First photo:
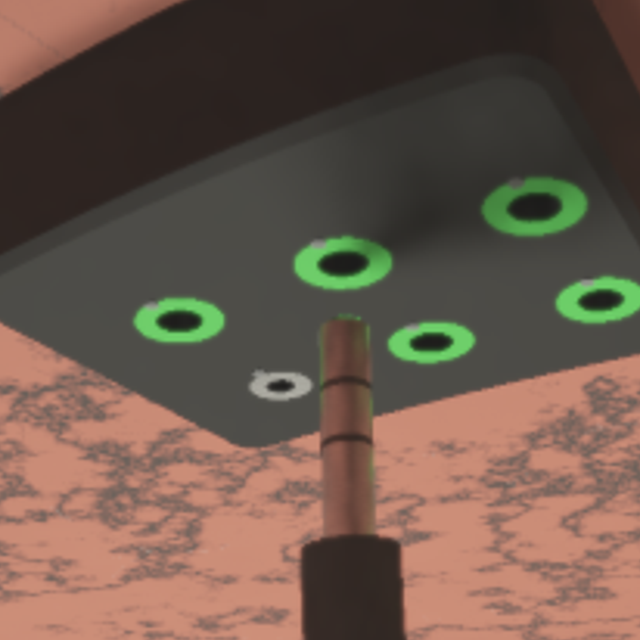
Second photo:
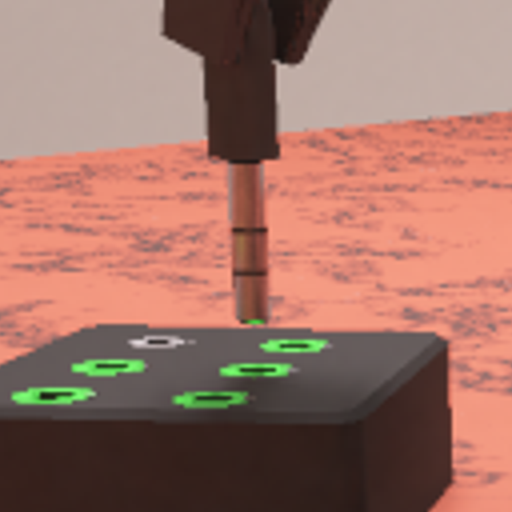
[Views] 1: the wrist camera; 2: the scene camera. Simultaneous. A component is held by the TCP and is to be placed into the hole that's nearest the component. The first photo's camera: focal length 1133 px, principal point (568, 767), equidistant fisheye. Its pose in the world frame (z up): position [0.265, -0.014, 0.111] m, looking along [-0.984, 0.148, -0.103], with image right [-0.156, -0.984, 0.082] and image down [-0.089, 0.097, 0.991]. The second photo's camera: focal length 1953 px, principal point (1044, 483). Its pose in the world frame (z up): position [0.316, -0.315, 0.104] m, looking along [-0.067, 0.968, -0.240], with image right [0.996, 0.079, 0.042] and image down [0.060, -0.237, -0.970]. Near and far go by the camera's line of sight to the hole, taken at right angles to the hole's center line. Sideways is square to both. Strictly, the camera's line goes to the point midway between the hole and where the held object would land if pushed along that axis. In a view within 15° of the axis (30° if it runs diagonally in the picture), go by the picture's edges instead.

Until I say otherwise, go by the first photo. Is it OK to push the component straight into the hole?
Yes. It's lined up and straight, so push it straight in.
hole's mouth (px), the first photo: (343, 263)
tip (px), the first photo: (344, 323)
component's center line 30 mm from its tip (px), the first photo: (350, 550)
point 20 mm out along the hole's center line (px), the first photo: (345, 402)
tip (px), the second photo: (253, 322)
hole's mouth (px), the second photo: (256, 370)
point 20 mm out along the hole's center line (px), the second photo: (250, 262)
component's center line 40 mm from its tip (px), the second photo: (241, 100)
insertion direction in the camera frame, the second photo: [-0.04, 0.97, 0.24]
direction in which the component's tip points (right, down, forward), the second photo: [-0.04, 0.97, 0.24]
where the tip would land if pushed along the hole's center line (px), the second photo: (256, 370)
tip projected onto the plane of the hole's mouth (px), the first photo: (343, 263)
